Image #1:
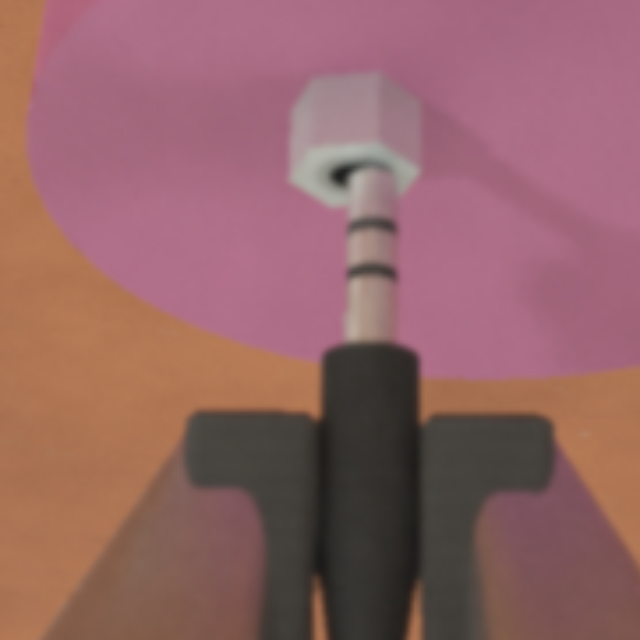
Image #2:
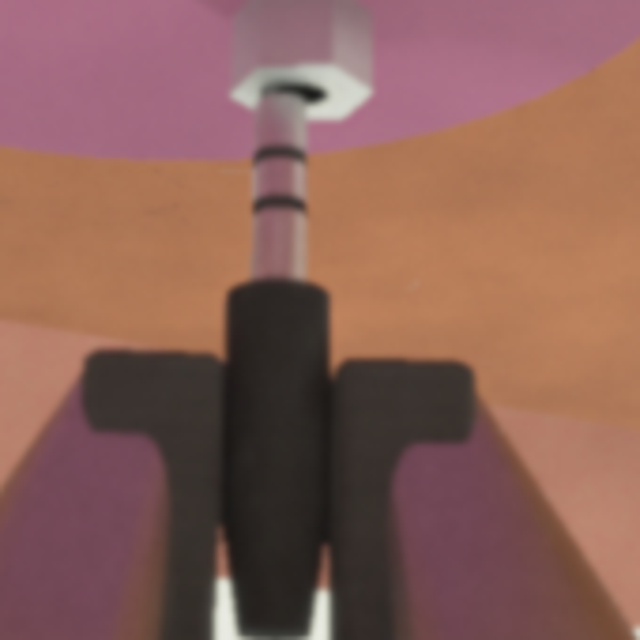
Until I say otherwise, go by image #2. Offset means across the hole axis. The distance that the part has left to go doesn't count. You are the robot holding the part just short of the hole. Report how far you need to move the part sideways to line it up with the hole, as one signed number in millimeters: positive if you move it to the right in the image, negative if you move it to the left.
+1 mm
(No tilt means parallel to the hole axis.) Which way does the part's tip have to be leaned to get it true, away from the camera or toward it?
Toward
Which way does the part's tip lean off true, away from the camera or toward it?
Away
